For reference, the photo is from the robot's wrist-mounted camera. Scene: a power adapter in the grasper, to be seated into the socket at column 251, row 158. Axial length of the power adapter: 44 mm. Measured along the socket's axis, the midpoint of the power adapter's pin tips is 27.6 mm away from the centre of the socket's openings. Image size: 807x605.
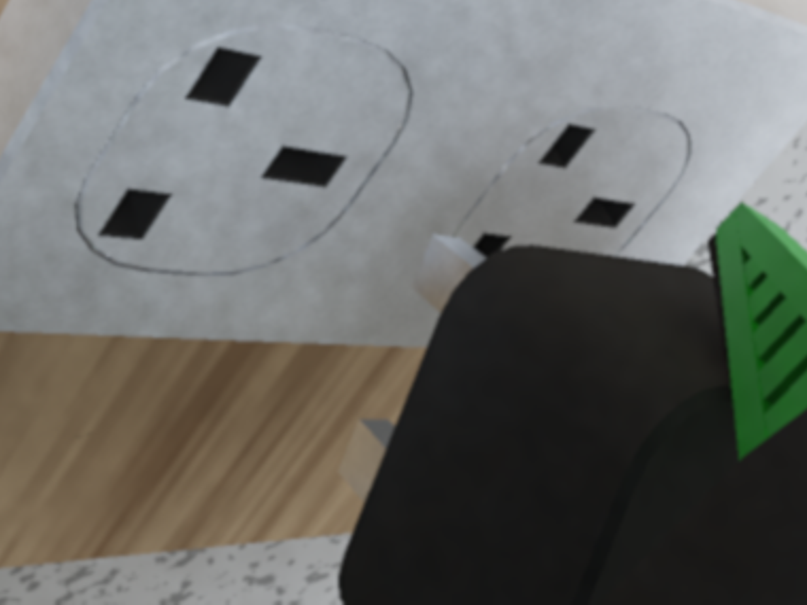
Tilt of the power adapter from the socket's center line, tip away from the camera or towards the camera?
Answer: away
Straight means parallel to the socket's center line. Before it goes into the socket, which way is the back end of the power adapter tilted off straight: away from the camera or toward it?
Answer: The back end is tilted 15° toward the camera.
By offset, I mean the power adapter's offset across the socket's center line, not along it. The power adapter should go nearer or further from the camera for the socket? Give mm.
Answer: Nearer, 15 mm.
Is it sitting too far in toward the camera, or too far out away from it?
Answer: Too far out away from it
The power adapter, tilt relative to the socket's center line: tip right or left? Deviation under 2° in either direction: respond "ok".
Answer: left
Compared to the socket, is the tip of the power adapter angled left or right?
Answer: Left.
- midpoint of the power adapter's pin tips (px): (461, 354)
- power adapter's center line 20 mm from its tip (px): (567, 451)
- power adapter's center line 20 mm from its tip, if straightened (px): (531, 508)
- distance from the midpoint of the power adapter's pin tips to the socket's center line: 20 mm
